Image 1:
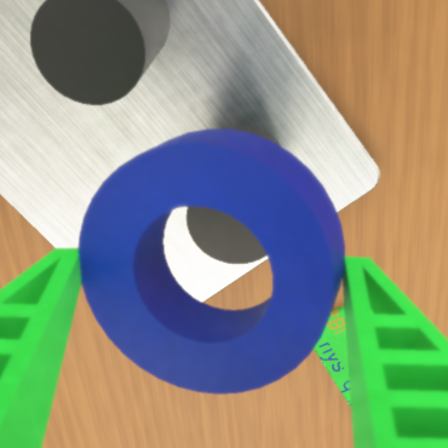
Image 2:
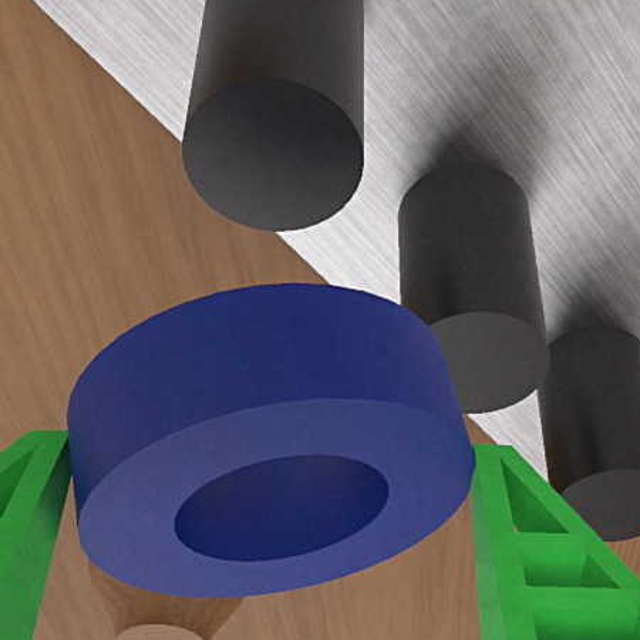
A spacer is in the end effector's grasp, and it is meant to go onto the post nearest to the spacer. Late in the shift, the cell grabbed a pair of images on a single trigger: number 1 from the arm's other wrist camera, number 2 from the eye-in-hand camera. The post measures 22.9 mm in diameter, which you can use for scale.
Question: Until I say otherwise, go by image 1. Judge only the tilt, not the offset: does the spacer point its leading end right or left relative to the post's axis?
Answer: right

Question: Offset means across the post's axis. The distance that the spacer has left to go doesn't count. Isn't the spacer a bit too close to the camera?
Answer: Yes

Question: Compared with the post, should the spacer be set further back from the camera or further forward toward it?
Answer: Further back

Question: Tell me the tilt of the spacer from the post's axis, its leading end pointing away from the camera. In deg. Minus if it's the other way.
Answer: 6.5

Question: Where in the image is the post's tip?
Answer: (236, 220)

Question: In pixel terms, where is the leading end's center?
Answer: (226, 249)

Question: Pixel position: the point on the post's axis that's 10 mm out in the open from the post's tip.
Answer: (233, 240)

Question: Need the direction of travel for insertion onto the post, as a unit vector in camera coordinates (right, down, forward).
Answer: [0.00, -0.50, 0.86]

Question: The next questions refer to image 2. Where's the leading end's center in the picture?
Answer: (262, 405)

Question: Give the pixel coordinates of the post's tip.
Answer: (273, 160)

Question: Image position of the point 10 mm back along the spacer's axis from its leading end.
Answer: (277, 480)

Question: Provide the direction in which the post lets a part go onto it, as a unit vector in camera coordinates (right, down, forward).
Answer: [-0.01, -0.80, 0.60]

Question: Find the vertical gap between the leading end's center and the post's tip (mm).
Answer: 32.6 mm

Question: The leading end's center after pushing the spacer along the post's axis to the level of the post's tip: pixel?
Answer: (275, 220)

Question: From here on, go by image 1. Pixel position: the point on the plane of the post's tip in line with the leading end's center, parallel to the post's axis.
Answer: (236, 181)
